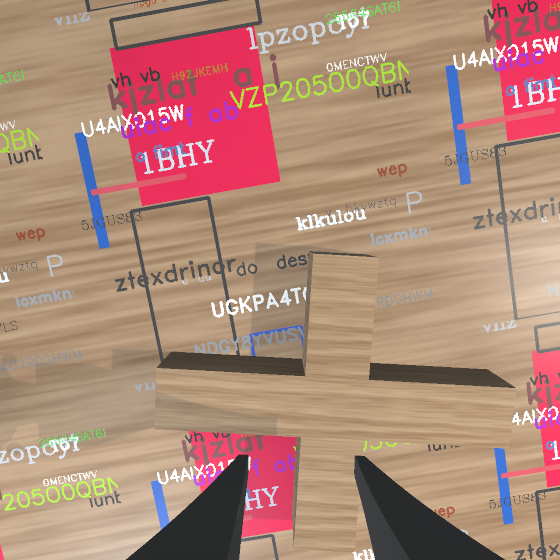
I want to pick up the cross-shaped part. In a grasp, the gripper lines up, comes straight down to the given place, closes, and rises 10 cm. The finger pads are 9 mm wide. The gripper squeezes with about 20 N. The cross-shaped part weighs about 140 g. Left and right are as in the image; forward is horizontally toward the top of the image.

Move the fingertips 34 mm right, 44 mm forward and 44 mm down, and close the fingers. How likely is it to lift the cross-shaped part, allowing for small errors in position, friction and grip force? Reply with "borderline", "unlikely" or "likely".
unlikely

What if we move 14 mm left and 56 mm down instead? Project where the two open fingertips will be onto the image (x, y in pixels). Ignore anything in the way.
(229, 406) and (309, 407)

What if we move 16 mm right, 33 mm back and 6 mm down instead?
(287, 529) and (387, 530)

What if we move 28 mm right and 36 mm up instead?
(330, 523) and (463, 525)

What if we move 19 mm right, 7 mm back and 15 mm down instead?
(295, 459) and (392, 461)
